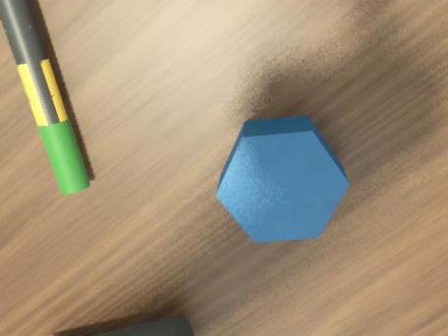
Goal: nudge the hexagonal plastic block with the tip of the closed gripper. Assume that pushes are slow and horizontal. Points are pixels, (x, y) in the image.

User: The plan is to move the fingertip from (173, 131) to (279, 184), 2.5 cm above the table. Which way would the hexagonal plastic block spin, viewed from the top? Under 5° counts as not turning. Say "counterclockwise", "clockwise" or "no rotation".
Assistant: no rotation
